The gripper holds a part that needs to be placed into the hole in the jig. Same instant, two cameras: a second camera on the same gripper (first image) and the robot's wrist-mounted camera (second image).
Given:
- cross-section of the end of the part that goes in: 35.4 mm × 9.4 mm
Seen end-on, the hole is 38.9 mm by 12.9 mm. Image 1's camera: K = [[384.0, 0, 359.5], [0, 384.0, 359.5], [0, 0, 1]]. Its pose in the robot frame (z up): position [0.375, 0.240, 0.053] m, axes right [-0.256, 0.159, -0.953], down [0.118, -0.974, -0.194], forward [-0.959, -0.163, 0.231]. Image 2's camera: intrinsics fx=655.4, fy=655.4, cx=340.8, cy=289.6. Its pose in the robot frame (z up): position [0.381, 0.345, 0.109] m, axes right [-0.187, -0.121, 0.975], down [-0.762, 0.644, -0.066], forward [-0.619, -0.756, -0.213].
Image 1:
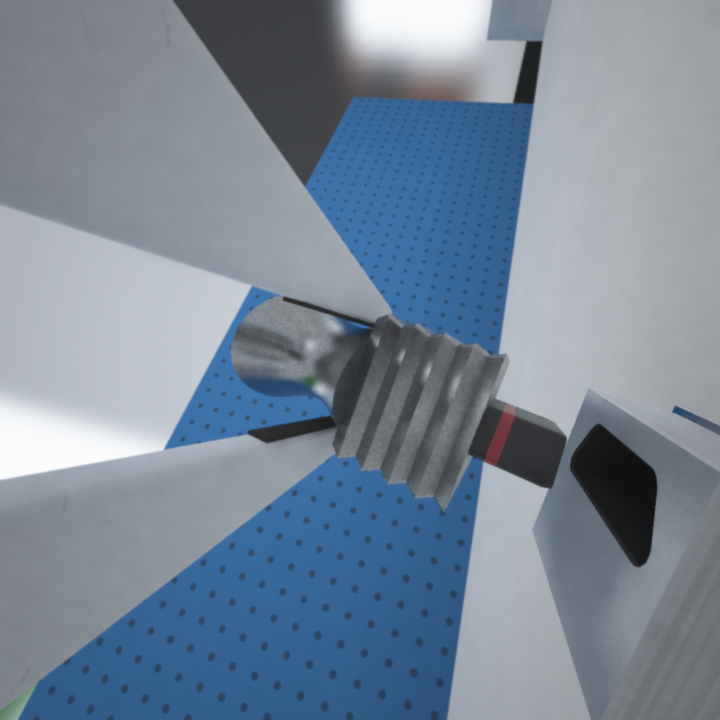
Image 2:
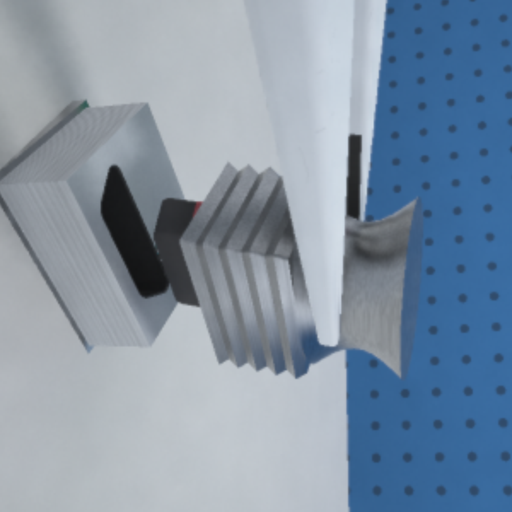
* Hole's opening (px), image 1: (608, 475)
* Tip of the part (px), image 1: (552, 448)
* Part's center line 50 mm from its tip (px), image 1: (348, 365)
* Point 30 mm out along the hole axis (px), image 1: (452, 423)
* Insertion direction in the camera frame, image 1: [0.93, 0.29, -0.21]
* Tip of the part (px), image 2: (172, 259)
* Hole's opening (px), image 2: (134, 241)
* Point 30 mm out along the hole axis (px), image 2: (239, 238)
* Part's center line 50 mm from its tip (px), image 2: (357, 288)
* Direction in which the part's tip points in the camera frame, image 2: [-0.97, -0.15, 0.21]
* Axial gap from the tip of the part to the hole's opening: 8.9 mm
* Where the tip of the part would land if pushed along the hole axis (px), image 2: (142, 260)
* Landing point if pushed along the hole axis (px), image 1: (597, 463)

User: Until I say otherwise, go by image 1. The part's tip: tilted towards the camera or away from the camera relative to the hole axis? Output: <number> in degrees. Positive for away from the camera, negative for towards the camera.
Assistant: -9

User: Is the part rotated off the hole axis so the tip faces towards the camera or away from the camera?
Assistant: Towards

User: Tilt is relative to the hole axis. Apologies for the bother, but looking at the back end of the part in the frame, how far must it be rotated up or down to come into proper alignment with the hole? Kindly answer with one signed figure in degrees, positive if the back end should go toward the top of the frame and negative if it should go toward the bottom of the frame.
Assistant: -5°

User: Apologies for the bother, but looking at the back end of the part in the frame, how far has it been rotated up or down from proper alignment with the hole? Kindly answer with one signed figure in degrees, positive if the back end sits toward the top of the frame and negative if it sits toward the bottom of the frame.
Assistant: +5°

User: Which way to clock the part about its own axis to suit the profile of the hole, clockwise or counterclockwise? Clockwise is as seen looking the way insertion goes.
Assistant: Clockwise

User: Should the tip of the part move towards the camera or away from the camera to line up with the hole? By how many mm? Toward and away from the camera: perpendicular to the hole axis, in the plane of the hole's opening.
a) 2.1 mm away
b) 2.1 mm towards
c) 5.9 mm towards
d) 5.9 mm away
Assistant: c

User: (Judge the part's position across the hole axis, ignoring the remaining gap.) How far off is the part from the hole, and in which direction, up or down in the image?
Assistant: 1.6 mm up

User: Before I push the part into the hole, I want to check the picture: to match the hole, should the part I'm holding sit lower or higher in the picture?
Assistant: lower

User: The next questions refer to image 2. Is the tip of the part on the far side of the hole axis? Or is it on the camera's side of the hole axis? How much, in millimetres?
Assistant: Far side, 3.6 mm

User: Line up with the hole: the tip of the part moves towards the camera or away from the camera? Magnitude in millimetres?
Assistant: Towards, 3.6 mm
